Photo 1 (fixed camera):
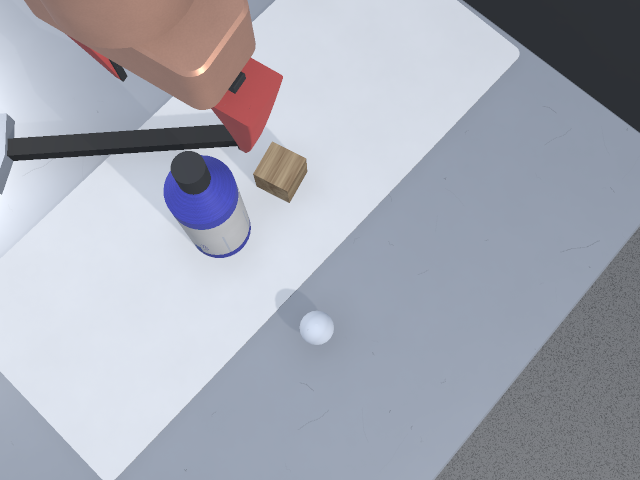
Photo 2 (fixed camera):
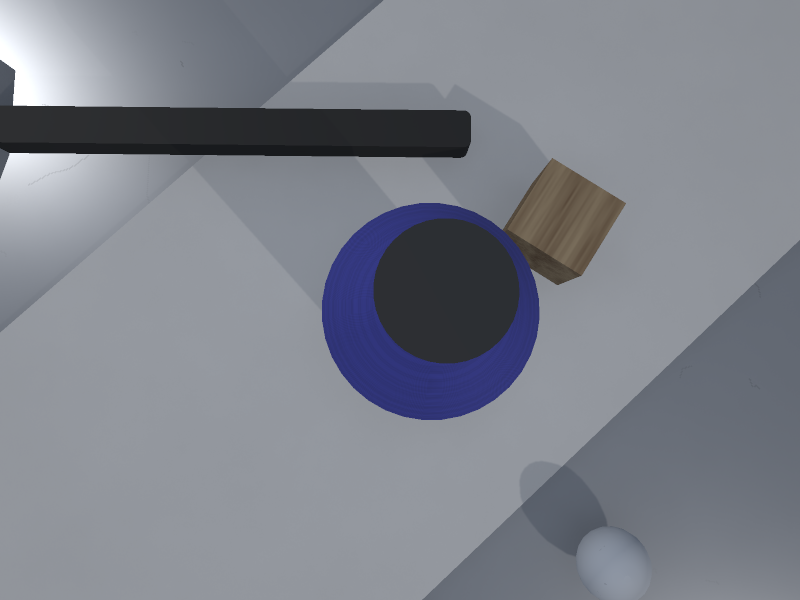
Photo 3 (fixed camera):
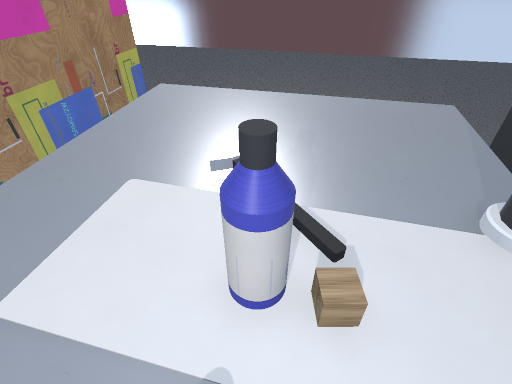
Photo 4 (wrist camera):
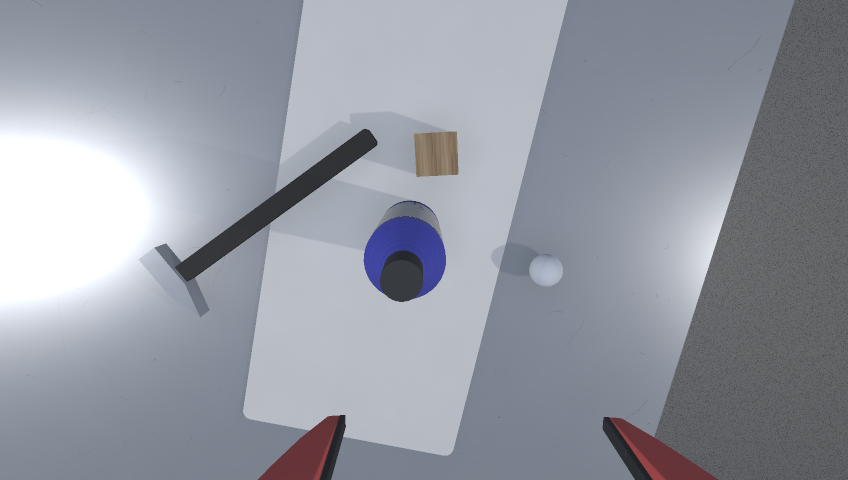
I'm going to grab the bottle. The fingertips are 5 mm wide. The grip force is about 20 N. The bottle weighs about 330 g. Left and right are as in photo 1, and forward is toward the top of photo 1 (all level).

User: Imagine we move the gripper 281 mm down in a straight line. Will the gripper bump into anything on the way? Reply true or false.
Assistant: true
